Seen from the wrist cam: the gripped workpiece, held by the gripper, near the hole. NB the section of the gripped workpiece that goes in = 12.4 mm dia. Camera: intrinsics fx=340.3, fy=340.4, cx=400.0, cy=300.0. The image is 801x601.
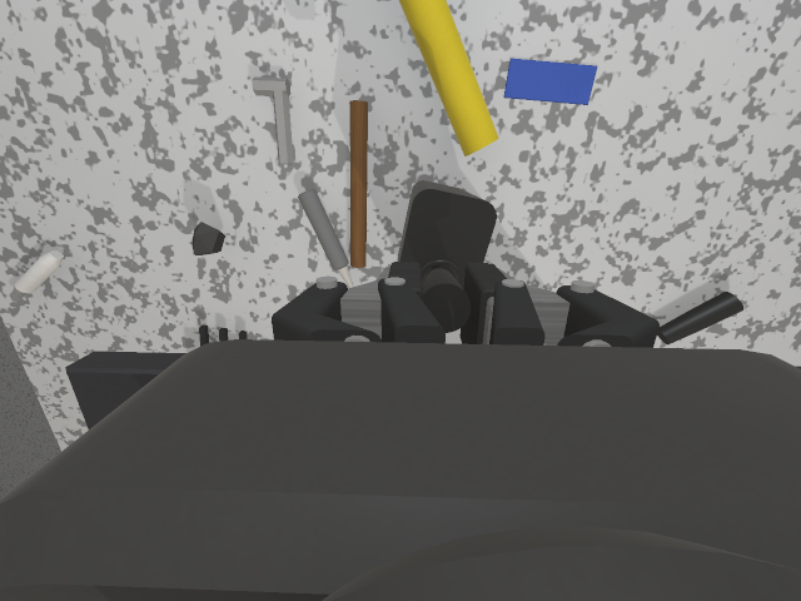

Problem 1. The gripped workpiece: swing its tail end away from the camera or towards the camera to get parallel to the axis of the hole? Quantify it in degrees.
away, 10°

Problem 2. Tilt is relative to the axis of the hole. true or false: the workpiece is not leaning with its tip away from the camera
false

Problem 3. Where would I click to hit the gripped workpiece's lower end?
[439, 282]

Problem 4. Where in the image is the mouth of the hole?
[440, 281]

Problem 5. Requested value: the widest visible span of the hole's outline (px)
35 px

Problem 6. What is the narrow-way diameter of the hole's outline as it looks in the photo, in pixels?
33 px

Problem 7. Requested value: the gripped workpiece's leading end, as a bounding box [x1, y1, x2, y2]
[425, 268, 453, 296]

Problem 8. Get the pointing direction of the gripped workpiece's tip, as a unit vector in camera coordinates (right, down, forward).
[0.08, -0.22, 0.97]

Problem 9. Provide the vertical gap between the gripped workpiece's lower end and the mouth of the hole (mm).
1.0 mm

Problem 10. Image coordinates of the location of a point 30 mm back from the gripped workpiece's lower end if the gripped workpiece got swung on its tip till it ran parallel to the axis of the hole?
[447, 316]

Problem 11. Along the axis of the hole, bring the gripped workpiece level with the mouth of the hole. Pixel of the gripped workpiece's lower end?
[439, 281]
